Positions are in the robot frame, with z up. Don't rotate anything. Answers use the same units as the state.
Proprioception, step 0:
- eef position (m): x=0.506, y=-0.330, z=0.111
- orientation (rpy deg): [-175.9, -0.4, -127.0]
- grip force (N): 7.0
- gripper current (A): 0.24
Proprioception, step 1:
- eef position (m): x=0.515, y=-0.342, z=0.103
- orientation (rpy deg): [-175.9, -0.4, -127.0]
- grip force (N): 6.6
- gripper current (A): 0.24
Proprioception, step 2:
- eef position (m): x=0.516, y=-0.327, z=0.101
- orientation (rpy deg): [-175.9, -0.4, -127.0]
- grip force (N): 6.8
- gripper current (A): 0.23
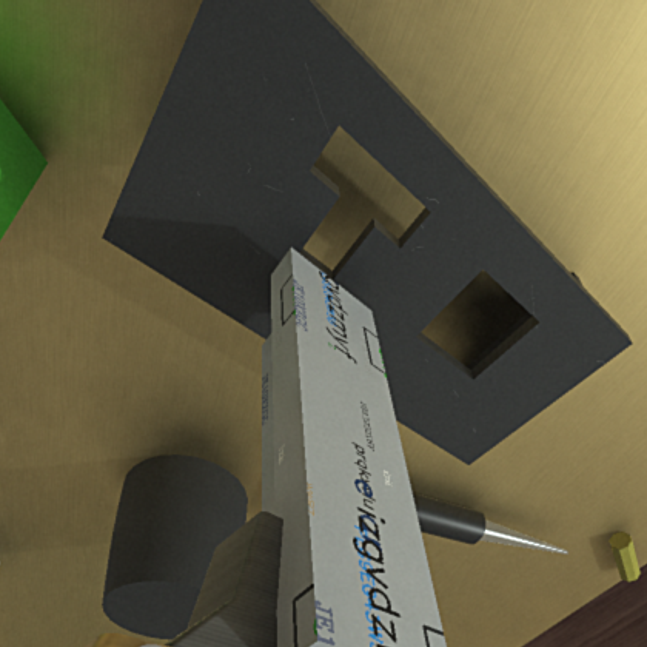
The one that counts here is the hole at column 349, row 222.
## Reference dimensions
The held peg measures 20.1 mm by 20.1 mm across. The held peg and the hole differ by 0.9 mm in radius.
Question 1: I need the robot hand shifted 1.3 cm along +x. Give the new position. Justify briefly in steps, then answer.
Now at x=0.516, y=-0.327, z=0.101
Move by x=0.013, y=0.000, z=0.000
x: 0.516 + 0.013 = 0.529
y: -0.327 + 0.000 = -0.327
z: 0.101 + 0.000 = 0.101
Answer: x=0.529, y=-0.327, z=0.101
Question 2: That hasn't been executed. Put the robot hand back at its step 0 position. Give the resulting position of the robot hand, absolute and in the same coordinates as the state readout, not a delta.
x=0.506, y=-0.330, z=0.111
